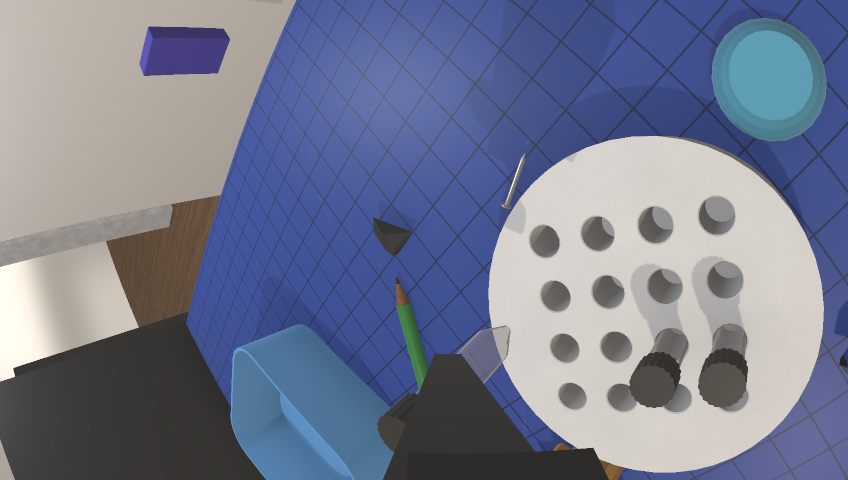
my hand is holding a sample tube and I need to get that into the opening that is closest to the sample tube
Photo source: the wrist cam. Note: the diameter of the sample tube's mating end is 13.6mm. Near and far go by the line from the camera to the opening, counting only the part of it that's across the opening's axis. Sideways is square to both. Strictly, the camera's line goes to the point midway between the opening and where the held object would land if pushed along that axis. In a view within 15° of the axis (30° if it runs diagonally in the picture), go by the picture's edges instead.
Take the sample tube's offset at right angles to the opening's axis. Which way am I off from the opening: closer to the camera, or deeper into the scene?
Deeper into the scene.

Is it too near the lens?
No

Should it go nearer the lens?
Yes

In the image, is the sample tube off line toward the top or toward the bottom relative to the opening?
Toward the top

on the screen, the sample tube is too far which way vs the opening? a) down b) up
b

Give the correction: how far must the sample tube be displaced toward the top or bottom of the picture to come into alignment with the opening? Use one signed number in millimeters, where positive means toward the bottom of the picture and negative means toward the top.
+1 mm

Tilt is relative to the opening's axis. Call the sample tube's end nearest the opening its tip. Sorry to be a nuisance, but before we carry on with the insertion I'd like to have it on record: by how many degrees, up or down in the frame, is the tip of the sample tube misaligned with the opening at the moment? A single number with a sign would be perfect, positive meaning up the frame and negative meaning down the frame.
+8°

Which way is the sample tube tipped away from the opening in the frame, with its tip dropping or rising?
rising

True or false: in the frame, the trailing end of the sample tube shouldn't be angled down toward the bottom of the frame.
True
